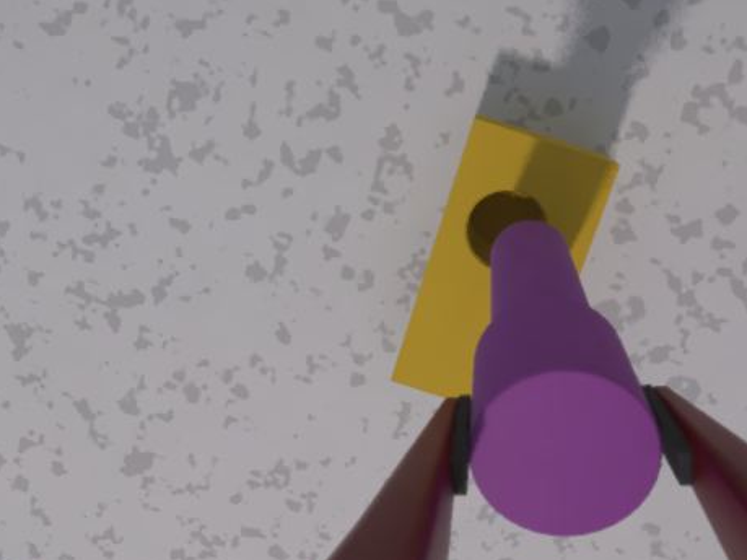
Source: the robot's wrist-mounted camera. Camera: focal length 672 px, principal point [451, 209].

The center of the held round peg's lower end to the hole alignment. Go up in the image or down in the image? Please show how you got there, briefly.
Tip at [529, 258], hole at [507, 230]
Gap along the axis ≈ 8.6 mm
Pushed straight in, it lands at [528, 252]
Its miss has a component of 21.1 px down in the image
Scale that way ≈ 2.65 px/mm
Offset = 21.1 / 2.65 = 8.0 mm
So: Up
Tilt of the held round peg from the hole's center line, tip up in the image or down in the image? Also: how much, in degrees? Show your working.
Tip at [529, 258]
50 mm back along its center line: [539, 314]
If it were straight, that would be at [539, 303]
The difference has a component of 10.2 px down in the image
At about 3.38 px/mm, that's 10.2 / 3.38 = 3.0 mm
Its back end leans asin(3.0 / 50) = 3° that way, so its tip points up in the image
So: 3 degrees up
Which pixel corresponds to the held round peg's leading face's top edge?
[530, 220]
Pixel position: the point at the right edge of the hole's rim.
[547, 231]
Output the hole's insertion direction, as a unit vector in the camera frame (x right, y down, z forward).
[0.06, -0.19, 0.98]
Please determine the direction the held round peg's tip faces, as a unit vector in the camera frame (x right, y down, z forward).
[0.06, -0.25, 0.97]
